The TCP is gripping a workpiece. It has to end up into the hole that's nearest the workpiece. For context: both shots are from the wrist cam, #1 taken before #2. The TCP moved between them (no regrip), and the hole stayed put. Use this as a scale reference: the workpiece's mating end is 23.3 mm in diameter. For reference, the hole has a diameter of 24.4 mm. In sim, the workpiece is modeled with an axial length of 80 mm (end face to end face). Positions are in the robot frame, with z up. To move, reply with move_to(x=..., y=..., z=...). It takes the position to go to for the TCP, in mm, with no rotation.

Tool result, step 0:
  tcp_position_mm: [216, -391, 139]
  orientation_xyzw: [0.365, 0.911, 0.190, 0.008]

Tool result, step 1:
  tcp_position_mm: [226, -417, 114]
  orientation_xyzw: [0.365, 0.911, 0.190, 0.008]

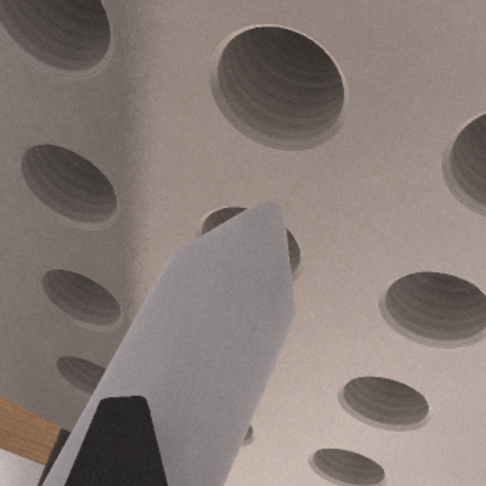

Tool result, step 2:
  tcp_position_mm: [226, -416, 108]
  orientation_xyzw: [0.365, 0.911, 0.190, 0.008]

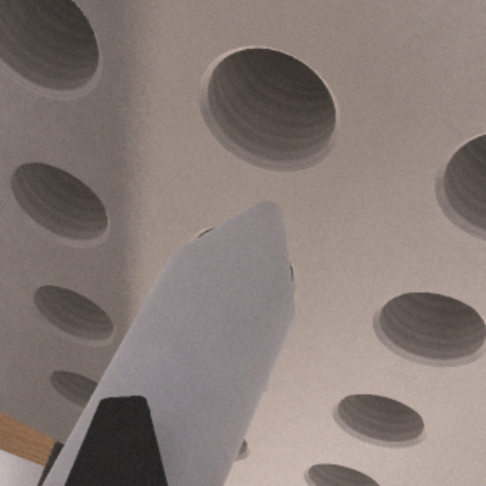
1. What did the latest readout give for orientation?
[0.365, 0.911, 0.190, 0.008]
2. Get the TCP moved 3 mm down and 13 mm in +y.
move_to(x=226, y=-403, z=105)
